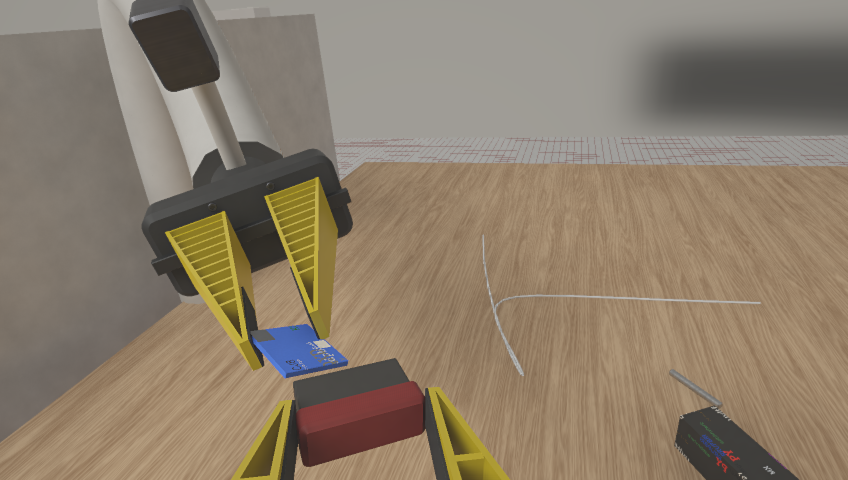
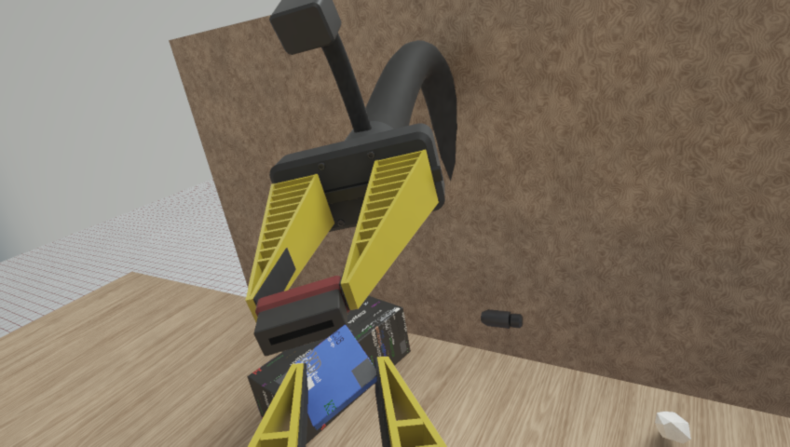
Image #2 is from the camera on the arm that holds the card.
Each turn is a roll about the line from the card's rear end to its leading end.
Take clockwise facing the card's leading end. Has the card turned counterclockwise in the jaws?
No

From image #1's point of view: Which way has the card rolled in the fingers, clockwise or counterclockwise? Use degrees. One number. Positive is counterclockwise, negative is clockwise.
-29.8

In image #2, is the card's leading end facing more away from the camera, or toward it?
Away
